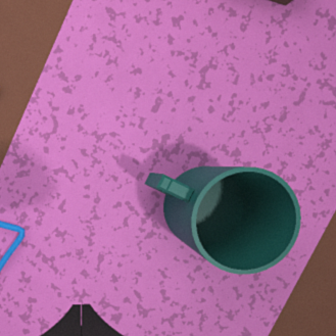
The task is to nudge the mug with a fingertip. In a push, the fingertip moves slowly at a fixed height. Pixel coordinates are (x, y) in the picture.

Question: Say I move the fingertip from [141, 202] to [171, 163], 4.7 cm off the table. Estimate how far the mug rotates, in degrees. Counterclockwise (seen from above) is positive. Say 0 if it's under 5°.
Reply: -30
